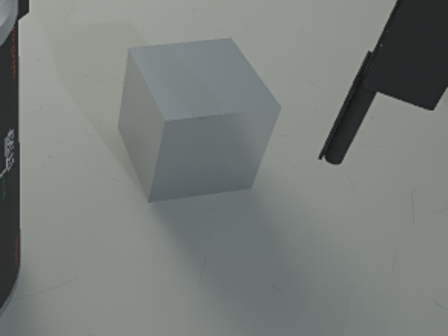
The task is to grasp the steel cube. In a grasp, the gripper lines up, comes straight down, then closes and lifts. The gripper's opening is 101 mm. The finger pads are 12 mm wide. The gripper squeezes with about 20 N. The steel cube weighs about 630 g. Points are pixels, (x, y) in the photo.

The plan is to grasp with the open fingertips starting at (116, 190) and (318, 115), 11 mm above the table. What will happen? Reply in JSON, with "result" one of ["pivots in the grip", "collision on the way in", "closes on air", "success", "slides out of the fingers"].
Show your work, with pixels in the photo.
Way in: clear.
The fingers overlap it by 32 mm from their tips.
Width at the pads: 43 mm
Once gripped, the pads press on it head-on.
Weight: about 630 g
Center of mass: (190, 118), 14 mm horizontally from the middle of where it's gripped
The pads can hold that.
Answer: {"result": "success"}
